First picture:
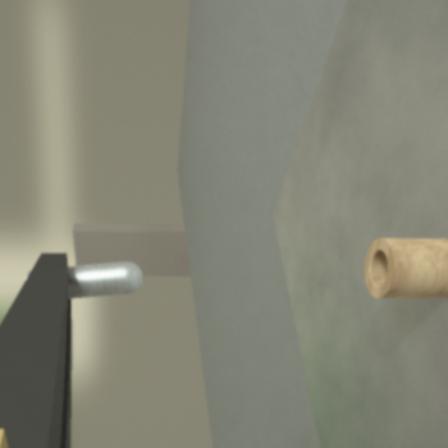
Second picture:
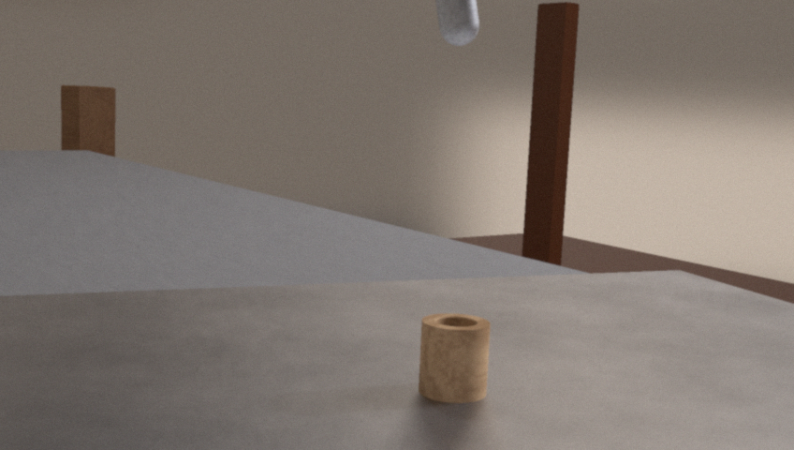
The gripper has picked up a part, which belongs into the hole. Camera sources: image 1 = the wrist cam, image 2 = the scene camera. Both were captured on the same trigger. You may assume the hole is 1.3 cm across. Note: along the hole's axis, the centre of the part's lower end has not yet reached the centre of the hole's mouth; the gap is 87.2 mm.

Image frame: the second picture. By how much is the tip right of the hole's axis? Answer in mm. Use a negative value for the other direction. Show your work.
Tip at [461, 45], hole at [456, 321]
Gap along the axis ≈ 87.2 mm
Pushed straight in, it lands at [447, 323]
Its miss has a component of 9.0 px left
Scale that way ≈ 3.13 px/mm
Offset = 9.0 / 3.13 = 2.9 mm
Answer: -2.9

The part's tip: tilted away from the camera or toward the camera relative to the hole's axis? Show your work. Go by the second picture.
If it were straight, the part would be seen about 93° from end-on
It's seen about 89° from end-on
Its rear end leans 93 - 89 = 4° toward the camera, so its tip points away from the camera
Answer: Away

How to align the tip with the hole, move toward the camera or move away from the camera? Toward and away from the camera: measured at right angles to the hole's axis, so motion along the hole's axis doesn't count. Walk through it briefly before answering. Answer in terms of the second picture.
The second picture: tip at [461, 45], hole at [456, 321]
The first picture: tip at [142, 276], hole at [378, 268]
Let g be the gap along the axis, d the offset away from the second picture's camera, and s the offset to the right in the second picture
s ≈ -2.9 mm
In the second picture it looks 84.0 mm out along the axis: 0.97 g + 0.24 d = 84.0
In the first picture it looks 3.6 mm across the axis (down is positive): -0.98 d - 0.19 s = 3.6
Solving: g = 87.4 mm, d = -3.1 mm
Answer: Away

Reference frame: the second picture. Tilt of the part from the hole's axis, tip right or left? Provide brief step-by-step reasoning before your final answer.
Tip at [461, 45]
10 mm back along its center line: [457, 12]
If it were straight, that would be at [463, 11]
The difference has a component of 6.3 px left
At about 3.29 px/mm, that's 6.3 / 3.29 = 1.9 mm
Its rear end leans asin(1.9 / 10) = 11° that way, so its tip points right
Answer: Right
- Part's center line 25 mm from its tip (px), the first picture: [77, 282]
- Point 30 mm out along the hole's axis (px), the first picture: [297, 267]
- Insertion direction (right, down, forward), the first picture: [1.00, 0.01, 0.02]
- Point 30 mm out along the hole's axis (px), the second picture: [461, 229]
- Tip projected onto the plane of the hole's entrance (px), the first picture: [374, 277]

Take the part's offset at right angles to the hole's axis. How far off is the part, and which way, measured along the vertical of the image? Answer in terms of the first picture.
3.5 mm toward the bottom
